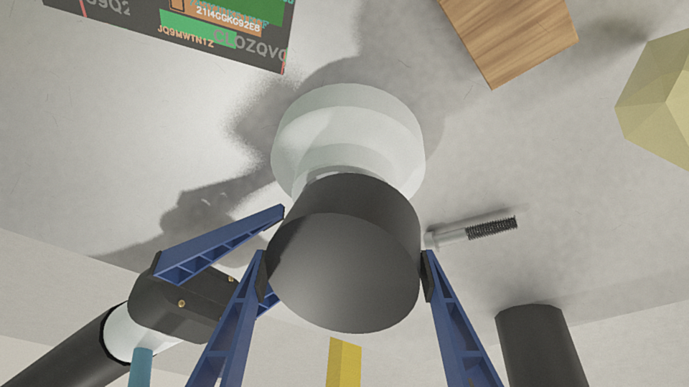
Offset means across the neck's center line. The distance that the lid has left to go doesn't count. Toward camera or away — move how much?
1.4 mm away from the camera.
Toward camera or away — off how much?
1.4 mm toward the camera.
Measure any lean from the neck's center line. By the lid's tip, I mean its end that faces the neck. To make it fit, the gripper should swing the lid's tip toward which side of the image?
Left
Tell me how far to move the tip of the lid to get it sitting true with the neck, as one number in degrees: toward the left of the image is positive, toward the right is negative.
9°
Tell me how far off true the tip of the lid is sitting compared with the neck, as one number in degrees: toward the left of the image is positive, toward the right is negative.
-9°
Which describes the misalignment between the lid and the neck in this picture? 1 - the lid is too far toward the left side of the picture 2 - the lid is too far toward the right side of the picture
2
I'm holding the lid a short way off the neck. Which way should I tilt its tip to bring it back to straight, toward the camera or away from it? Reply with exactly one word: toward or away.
toward
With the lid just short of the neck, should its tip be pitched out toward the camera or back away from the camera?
Out toward the camera
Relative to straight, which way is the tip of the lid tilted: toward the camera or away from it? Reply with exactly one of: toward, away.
away
